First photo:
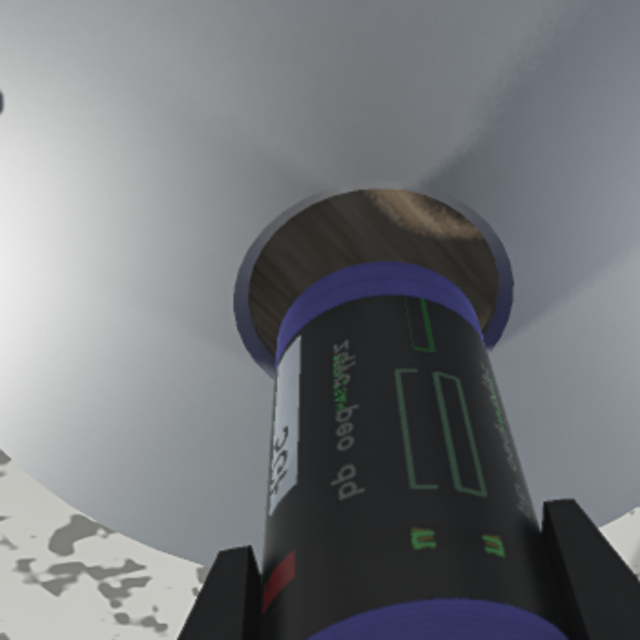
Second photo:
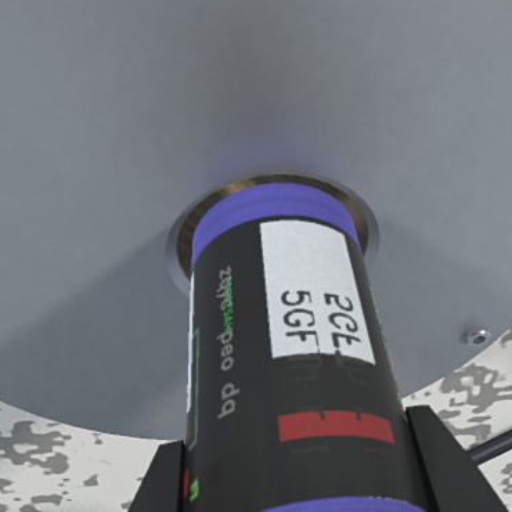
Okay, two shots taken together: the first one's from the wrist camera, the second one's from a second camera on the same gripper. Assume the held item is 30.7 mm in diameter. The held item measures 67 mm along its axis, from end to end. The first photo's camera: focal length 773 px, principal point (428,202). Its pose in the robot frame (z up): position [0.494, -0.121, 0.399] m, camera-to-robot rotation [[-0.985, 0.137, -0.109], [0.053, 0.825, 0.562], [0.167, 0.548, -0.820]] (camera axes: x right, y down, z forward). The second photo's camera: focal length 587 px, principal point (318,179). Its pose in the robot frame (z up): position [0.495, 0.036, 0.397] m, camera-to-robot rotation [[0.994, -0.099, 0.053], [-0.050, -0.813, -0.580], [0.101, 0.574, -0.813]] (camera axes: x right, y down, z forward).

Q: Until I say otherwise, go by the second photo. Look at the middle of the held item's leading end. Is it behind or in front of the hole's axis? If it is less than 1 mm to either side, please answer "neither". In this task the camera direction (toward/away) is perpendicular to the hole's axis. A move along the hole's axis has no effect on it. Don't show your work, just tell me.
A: In front
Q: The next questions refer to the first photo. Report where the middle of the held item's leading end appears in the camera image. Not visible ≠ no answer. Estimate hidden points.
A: (379,338)
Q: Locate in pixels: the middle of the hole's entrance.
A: (376,304)
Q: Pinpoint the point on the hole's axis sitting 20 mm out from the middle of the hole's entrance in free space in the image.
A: (387,397)
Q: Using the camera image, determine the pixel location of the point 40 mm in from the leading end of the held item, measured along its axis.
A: (405,571)
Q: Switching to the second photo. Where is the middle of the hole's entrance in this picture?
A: (275,254)
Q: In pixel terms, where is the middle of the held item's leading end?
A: (274,238)
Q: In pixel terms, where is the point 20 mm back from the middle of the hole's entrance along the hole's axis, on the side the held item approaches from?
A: (285,339)
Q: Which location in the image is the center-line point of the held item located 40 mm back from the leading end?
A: (298,442)
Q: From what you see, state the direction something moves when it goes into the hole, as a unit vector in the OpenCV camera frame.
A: [-0.14, -0.64, 0.76]
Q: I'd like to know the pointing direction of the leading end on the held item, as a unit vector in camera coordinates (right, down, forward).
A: [-0.14, -0.64, 0.76]
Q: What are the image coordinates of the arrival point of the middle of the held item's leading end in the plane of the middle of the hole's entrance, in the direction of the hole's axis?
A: (274,234)
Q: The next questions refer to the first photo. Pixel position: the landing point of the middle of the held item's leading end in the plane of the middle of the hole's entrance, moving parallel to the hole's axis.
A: (378,333)
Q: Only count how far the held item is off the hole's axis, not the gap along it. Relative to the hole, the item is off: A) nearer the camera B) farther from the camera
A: B
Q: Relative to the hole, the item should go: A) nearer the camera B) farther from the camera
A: A
